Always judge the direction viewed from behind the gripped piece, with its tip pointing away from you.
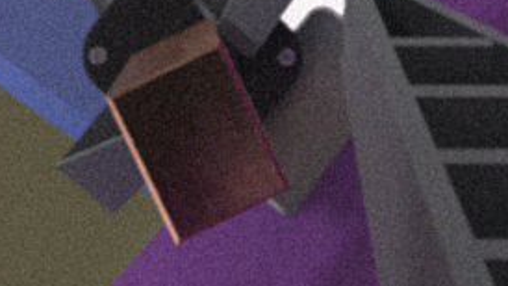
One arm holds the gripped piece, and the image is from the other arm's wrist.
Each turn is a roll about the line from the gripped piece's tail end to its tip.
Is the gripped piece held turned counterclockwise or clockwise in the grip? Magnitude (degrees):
Counterclockwise, 25°
